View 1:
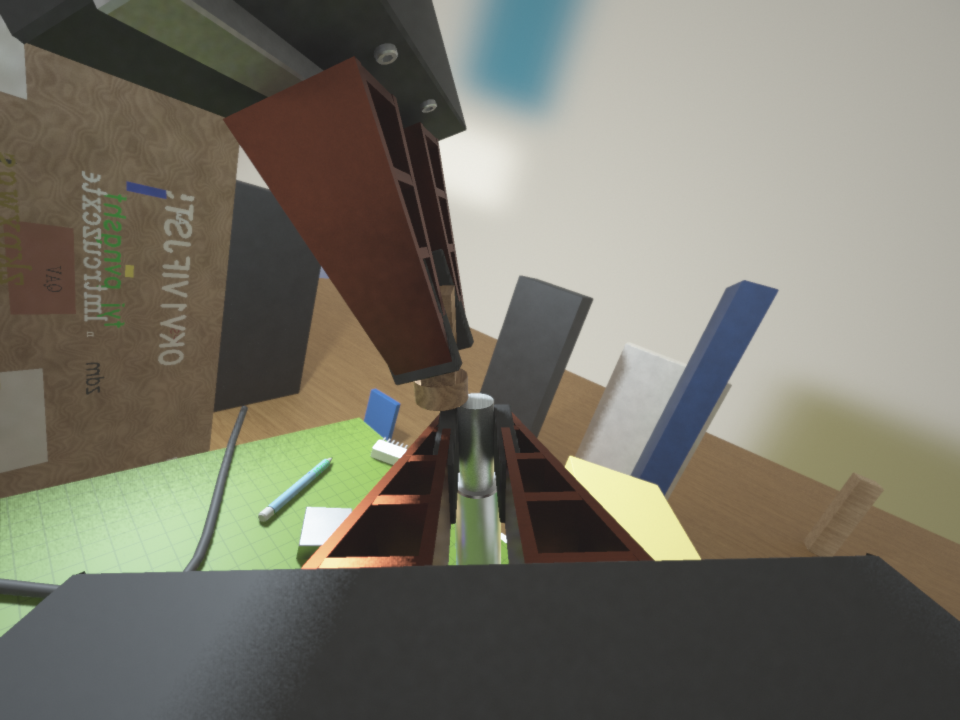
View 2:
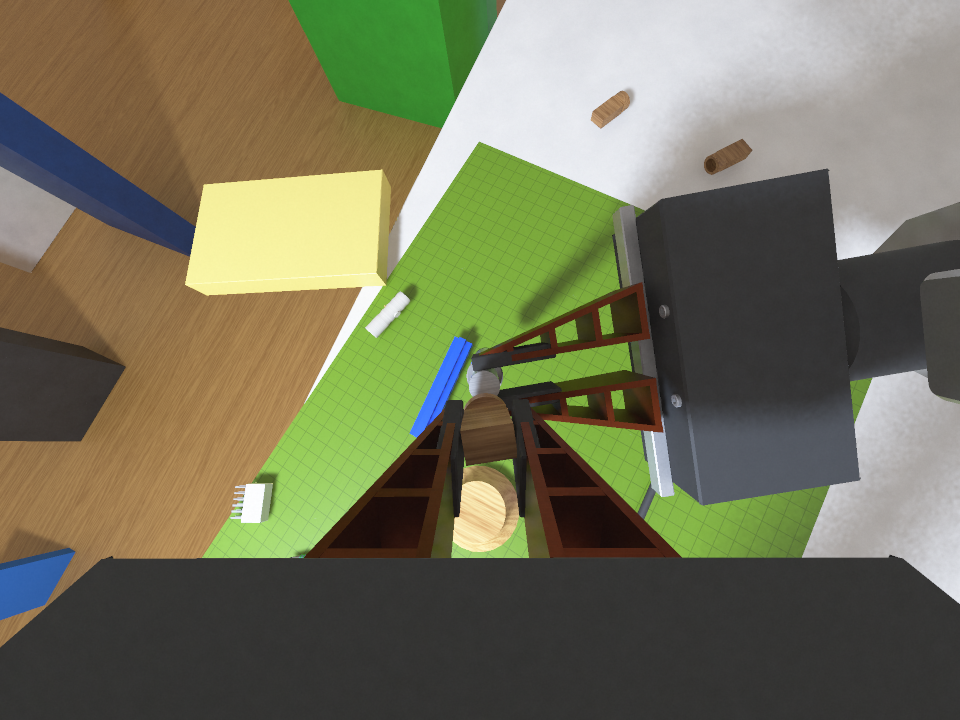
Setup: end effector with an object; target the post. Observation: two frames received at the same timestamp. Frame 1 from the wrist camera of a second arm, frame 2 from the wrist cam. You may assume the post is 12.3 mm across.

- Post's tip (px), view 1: [475, 400]
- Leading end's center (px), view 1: [441, 398]
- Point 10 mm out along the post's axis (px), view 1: [474, 373]
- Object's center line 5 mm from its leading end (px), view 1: [441, 385]
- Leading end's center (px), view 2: [485, 415]
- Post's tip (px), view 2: [484, 386]
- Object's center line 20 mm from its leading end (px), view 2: [487, 429]
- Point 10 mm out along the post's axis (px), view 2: [484, 390]
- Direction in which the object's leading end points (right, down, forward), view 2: [-0.01, -0.07, 1.00]
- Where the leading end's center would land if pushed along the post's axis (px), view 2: [485, 415]
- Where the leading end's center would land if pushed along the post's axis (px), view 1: [441, 399]
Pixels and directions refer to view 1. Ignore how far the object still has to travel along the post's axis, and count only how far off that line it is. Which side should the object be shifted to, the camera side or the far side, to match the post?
The camera side, 2.1 mm.
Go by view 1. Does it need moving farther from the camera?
No.
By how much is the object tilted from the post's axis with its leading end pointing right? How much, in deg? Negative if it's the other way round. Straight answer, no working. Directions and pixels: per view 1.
0.4
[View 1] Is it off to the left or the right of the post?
left
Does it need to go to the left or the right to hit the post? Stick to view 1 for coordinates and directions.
right
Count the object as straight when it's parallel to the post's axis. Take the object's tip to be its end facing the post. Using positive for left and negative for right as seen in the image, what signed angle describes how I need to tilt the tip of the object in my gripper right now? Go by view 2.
-2.0°
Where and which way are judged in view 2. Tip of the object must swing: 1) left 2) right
2
